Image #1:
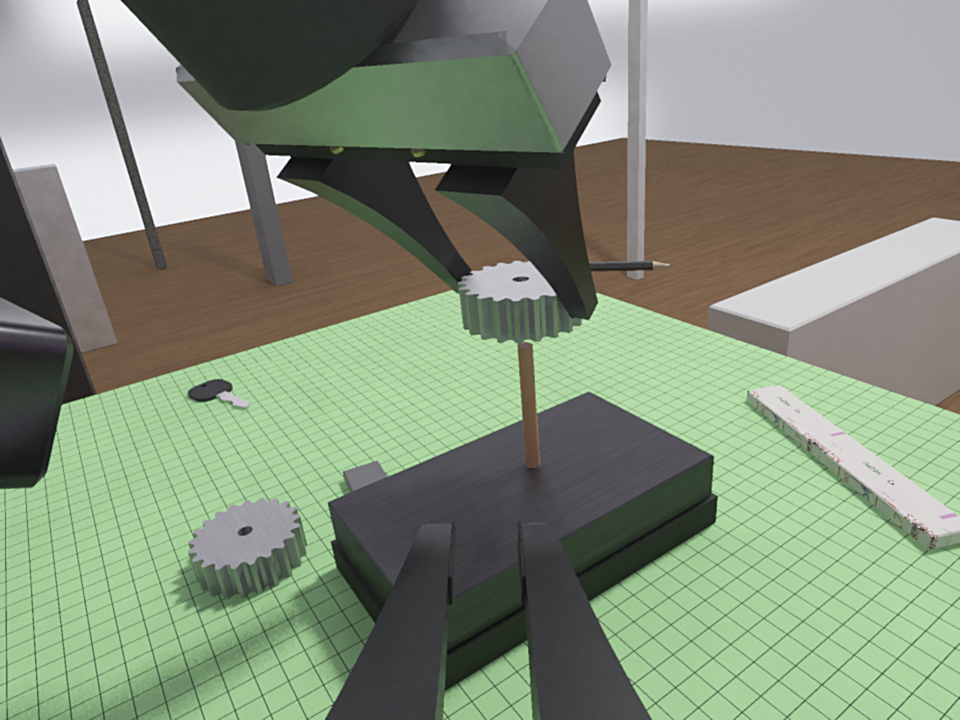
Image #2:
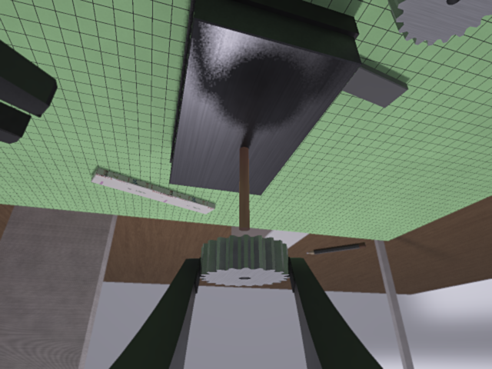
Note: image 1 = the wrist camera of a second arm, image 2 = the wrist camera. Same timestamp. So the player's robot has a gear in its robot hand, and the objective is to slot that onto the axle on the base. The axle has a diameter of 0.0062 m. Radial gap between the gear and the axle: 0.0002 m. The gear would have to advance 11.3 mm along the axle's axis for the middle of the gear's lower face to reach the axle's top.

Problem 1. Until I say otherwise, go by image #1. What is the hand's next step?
It's lined up and straight, so guide it straight on.
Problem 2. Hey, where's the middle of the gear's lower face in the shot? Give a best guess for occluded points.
(523, 318)
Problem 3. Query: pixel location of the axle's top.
(525, 345)
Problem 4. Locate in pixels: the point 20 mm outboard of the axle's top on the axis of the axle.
(521, 297)
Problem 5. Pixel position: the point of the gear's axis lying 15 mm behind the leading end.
(520, 281)
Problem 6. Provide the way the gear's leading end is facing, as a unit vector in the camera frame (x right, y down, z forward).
[0.08, 0.90, 0.42]
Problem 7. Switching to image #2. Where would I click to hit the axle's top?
(244, 229)
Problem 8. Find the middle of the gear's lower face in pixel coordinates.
(244, 248)
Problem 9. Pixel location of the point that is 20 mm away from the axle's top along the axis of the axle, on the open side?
(244, 264)
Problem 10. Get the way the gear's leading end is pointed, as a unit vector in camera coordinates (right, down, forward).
[-0.01, -0.88, 0.48]
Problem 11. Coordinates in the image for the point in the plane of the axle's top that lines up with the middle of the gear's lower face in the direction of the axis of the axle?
(244, 229)
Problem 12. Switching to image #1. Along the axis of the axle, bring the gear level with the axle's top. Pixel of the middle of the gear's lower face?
(525, 345)
